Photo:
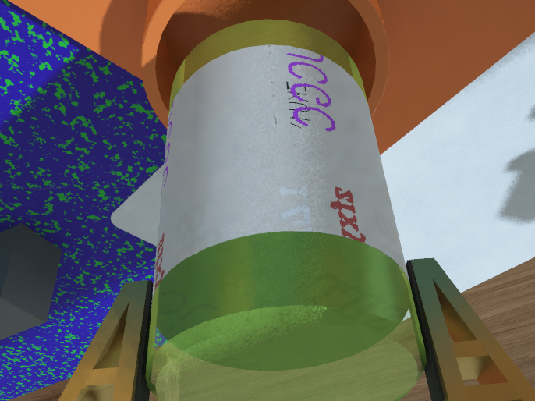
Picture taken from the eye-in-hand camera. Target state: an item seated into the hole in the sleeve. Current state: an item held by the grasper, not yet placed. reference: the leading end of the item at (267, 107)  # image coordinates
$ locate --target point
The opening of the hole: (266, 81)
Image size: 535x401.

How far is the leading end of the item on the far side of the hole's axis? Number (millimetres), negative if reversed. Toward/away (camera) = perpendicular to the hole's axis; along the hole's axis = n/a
+1
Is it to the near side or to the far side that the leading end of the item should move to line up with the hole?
near side
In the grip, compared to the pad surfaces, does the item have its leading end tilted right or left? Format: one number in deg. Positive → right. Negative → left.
-0.3
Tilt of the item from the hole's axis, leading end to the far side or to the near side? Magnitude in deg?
far side, 0.3°
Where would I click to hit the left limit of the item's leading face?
(179, 113)
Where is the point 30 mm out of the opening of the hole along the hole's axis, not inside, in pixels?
(271, 151)
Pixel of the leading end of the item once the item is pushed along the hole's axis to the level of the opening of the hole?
(266, 85)
